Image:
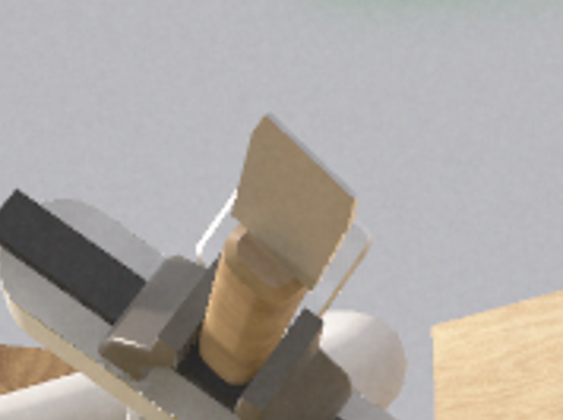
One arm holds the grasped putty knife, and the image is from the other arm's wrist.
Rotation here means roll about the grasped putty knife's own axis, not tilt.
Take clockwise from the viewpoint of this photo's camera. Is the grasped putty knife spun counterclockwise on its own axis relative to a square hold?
no
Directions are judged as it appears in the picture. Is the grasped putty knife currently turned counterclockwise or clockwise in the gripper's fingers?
clockwise
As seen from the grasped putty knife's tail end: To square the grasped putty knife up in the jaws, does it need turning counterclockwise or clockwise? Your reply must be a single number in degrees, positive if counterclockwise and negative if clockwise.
-9
